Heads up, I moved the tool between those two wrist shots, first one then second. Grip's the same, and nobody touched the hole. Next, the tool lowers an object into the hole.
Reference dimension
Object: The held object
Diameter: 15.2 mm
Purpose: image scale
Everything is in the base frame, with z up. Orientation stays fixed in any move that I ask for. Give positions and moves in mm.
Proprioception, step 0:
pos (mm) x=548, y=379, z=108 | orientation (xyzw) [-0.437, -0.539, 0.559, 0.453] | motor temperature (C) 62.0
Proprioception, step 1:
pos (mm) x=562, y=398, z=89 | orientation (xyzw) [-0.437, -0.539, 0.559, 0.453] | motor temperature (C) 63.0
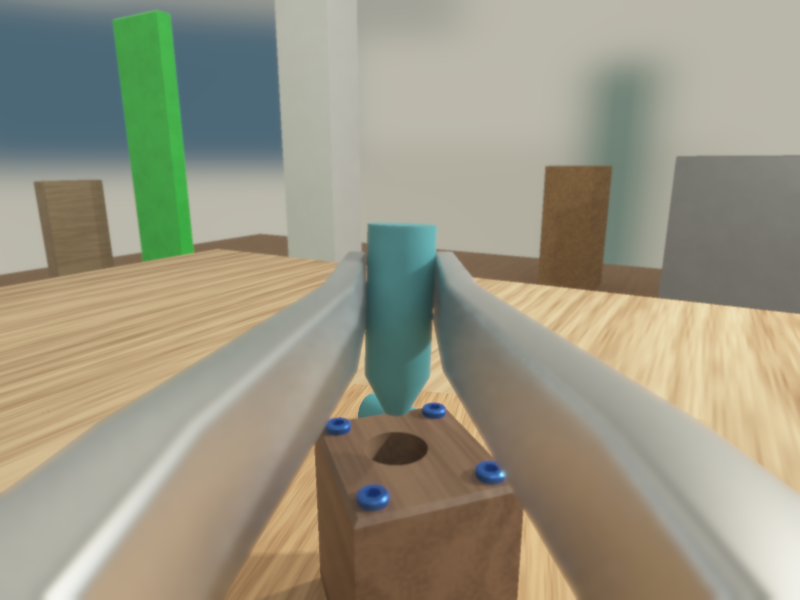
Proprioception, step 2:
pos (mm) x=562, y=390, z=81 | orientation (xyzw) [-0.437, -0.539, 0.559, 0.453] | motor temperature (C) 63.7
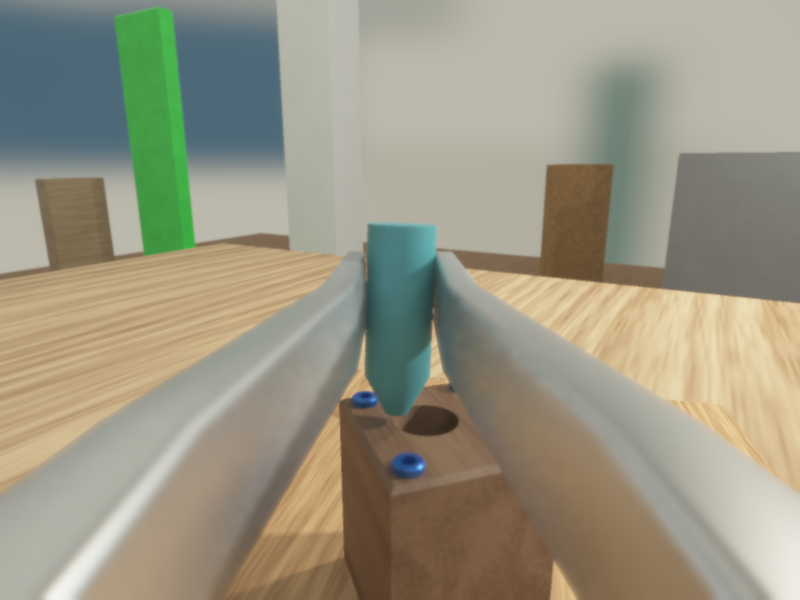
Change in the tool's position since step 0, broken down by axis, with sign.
x=14, y=11, z=-27

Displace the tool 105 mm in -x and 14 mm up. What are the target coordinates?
x=457, y=390, z=95
